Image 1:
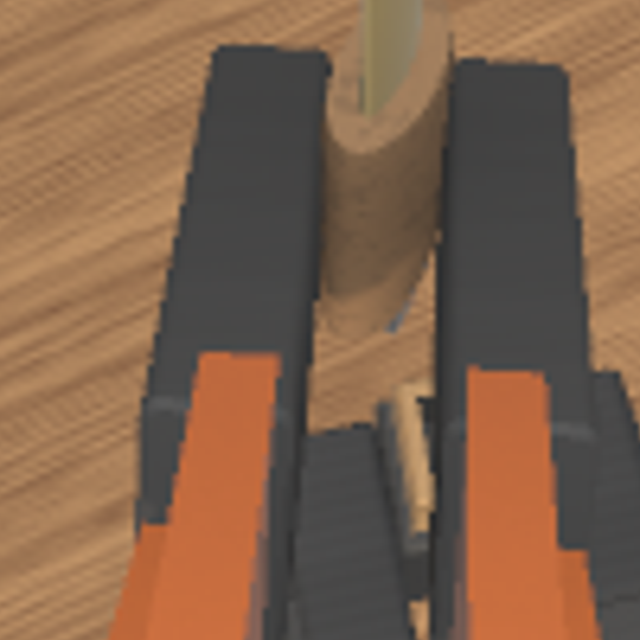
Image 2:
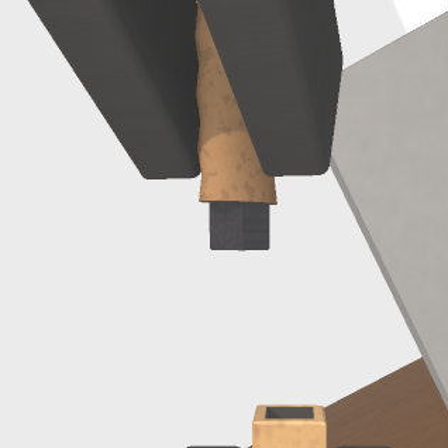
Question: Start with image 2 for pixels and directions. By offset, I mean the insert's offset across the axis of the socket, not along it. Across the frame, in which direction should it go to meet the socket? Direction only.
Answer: right

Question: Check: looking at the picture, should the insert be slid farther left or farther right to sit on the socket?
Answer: Farther right

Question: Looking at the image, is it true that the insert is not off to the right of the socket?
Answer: Yes

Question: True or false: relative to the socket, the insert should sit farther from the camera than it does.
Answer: False

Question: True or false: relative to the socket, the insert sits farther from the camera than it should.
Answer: True
